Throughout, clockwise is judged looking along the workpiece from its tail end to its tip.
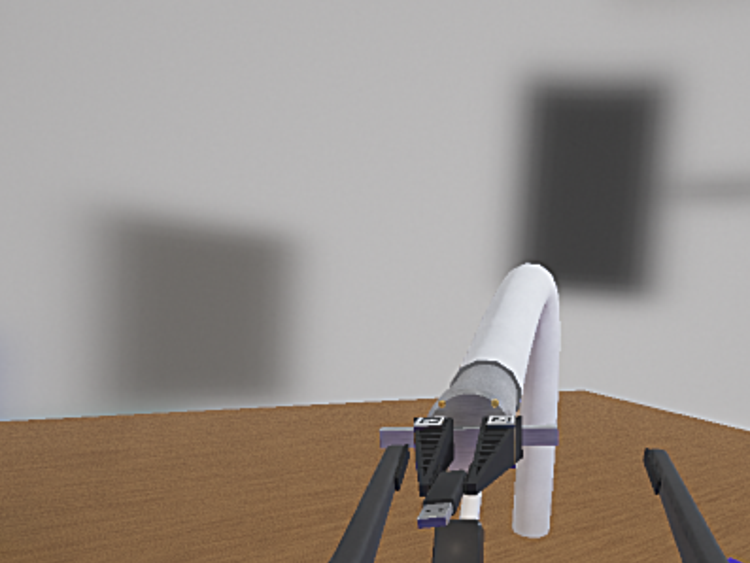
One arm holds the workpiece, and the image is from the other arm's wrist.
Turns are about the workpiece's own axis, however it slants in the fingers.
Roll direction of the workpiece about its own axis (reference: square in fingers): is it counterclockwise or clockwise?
Clockwise
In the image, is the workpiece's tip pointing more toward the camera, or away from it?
Toward
